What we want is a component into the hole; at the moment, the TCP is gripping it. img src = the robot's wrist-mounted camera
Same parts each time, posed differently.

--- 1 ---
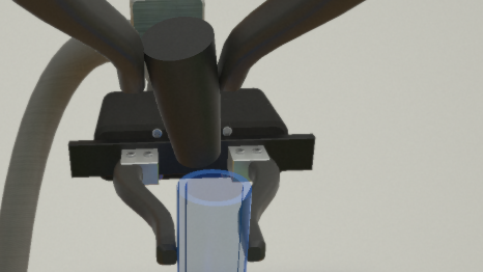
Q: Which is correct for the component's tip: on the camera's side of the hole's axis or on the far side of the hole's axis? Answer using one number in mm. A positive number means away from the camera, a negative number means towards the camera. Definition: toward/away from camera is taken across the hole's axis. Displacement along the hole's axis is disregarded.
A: -0.7
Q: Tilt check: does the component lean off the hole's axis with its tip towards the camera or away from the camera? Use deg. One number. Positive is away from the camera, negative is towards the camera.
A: 21
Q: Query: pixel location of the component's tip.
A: (198, 151)
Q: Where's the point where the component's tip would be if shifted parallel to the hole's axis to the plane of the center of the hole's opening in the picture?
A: (197, 187)
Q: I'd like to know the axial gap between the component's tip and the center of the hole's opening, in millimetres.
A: 12.8 mm

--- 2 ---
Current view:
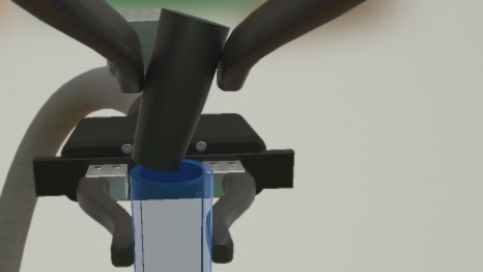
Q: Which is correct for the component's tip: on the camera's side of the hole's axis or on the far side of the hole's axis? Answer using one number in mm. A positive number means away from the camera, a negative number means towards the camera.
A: -0.5
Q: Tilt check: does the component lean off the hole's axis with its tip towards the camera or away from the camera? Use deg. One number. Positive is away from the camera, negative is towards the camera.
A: -1
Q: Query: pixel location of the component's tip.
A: (155, 162)
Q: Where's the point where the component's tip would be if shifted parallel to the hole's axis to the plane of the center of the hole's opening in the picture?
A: (155, 172)
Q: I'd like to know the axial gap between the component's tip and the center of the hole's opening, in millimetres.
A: 2.9 mm

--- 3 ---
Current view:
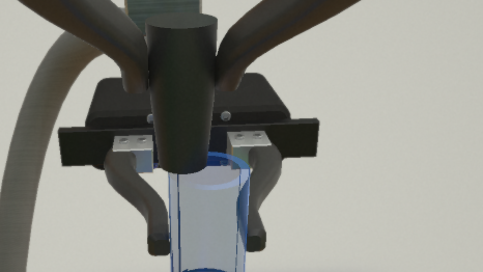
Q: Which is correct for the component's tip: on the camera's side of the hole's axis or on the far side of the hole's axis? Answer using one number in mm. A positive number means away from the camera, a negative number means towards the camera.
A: 1.4
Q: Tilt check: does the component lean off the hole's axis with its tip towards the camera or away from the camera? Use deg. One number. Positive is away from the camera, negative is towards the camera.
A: 0
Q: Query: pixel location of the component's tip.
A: (182, 163)
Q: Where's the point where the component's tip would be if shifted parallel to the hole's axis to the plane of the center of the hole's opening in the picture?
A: (183, 167)
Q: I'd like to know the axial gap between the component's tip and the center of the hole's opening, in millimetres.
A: 1.4 mm

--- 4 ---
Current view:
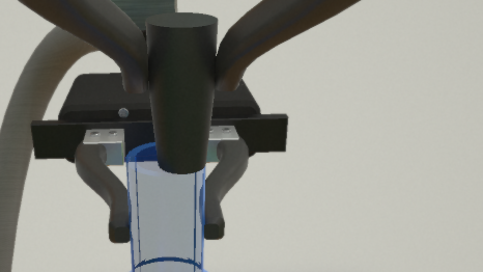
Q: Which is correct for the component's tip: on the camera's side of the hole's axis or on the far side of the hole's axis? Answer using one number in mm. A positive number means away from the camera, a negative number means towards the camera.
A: -4.1
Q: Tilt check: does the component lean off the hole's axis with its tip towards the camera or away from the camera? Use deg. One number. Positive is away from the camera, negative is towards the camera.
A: 0
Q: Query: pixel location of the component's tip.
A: (181, 163)
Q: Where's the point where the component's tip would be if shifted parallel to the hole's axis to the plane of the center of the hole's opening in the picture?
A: (181, 163)
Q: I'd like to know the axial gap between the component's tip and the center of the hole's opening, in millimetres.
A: 0.2 mm
